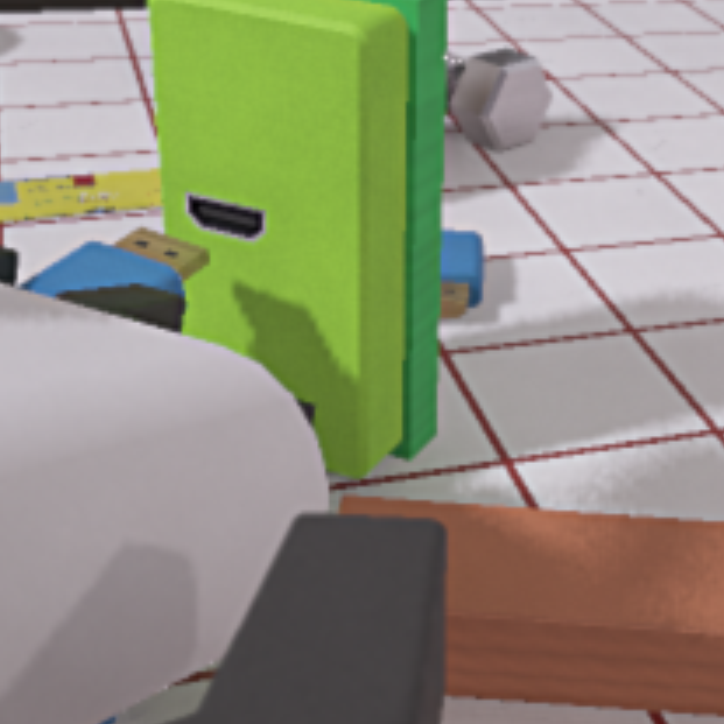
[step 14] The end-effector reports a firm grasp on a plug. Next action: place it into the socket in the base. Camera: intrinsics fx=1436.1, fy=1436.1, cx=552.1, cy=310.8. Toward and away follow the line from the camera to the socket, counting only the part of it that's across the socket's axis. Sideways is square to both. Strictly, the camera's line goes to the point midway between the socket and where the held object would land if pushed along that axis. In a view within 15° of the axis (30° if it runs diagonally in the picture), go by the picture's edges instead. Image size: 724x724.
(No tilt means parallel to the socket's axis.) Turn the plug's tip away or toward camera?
away
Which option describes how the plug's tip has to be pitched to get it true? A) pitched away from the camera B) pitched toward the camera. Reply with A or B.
A
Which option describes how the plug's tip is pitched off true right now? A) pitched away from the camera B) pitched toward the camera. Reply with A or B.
B
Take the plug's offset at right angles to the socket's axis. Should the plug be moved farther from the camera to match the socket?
No
